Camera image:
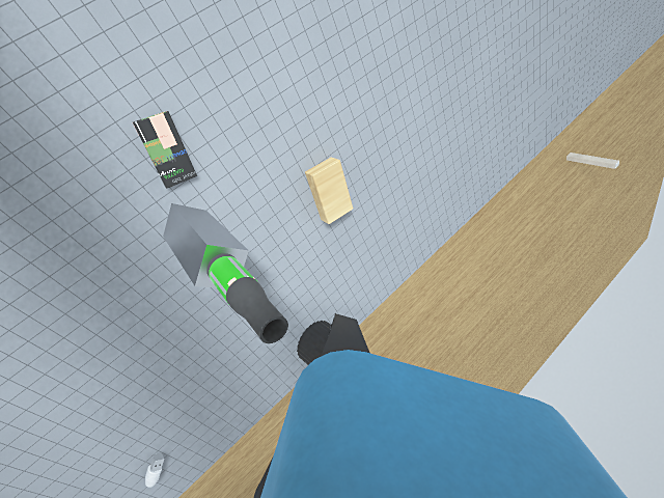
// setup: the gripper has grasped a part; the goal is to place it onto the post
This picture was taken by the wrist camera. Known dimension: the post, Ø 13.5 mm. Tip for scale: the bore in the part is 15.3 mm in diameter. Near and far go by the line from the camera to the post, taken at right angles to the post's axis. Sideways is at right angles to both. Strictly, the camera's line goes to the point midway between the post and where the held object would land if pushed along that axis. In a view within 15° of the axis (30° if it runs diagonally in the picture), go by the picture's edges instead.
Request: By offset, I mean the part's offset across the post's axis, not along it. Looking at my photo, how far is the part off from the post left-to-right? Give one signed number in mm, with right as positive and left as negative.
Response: +9.7 mm

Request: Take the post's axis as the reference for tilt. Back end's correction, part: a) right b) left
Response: b

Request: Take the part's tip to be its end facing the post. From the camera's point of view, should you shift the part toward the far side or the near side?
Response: The near side

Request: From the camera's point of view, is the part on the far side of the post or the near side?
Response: The far side

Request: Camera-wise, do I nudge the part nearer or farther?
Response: nearer
